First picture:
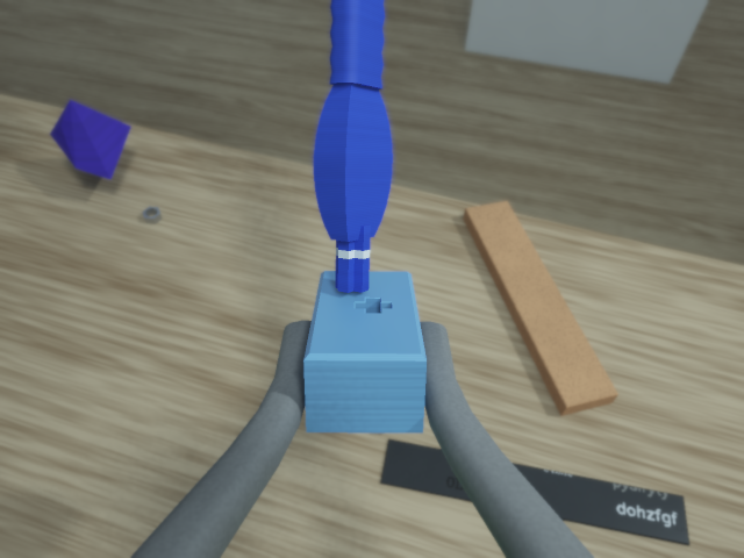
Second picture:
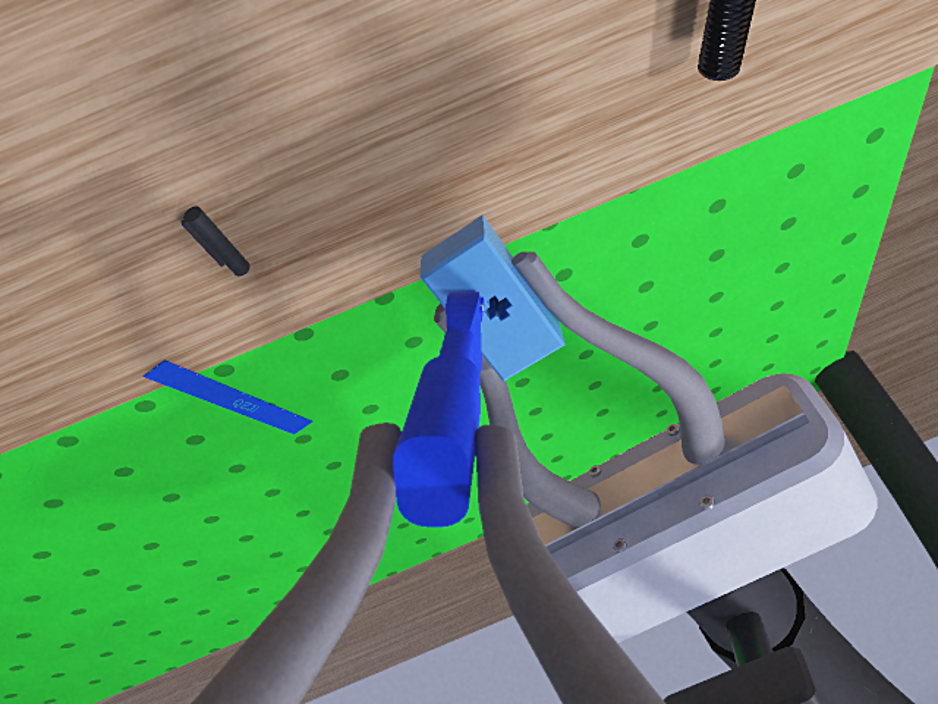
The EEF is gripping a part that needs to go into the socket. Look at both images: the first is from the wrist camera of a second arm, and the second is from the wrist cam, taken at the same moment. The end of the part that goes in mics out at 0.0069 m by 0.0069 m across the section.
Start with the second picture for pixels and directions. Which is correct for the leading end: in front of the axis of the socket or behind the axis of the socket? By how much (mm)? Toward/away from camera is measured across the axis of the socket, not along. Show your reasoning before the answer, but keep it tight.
The second picture: leading end at (471, 301), socket at (497, 308)
The first picture: leading end at (351, 289), socket at (373, 305)
Let g be the gap along the axis, d the offset away from the second picture's camera, and s the offset to the right in the second picture
s ≈ -7.0 mm
In the second picture it looks -2.7 mm out along the axis: 0.45 g + 0.89 d + 0.03 s = -2.7
In the first picture it looks 3.3 mm out along the axis: 0.91 g - 0.36 d - 0.2 s = 3.3
Solving: g = 0.8 mm, d = -3.2 mm
Answer: In front, 3.2 mm

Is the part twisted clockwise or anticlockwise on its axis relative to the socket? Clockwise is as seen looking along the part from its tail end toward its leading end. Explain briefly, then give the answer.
Across its leading end, its midline runs from (459, 302) to (484, 301)
Matched to the socket, that would run from (461, 308) to (482, 295)
So it's rolled about 32° clockwise
Answer: Clockwise

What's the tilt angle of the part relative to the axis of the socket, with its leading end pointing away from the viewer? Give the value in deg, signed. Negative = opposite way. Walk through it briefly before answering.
If it were straight, the part would be seen about 26° from end-on
It's seen about 17° from end-on
Its tail end leans 26 - 17 = 9° toward the viewer, so its leading end points away from the viewer
Answer: 9

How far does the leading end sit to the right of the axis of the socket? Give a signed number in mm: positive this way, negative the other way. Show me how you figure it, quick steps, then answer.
Leading end at (471, 301), socket at (497, 308)
Gap along the axis ≈ 0.8 mm
Pushed straight in, it lands at (471, 300)
Its miss has a component of 25.4 px to the left
Scale that way ≈ 3.61 px/mm
Offset = 25.4 / 3.61 = 7.0 mm
Answer: -7.0

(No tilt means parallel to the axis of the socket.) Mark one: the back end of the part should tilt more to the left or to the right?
right

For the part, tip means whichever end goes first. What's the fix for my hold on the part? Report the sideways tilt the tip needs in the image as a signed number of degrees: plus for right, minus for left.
-4°
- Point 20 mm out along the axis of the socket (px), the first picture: (374, 211)
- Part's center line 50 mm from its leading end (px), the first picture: (357, 43)
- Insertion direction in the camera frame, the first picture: [-0.01, 0.93, 0.38]
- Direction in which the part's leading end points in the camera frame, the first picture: [-0.03, 0.98, 0.20]
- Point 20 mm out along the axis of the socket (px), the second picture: (502, 343)
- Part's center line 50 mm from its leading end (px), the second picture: (456, 369)
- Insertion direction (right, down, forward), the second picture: [-0.02, -0.50, 0.87]
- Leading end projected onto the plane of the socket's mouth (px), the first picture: (351, 292)
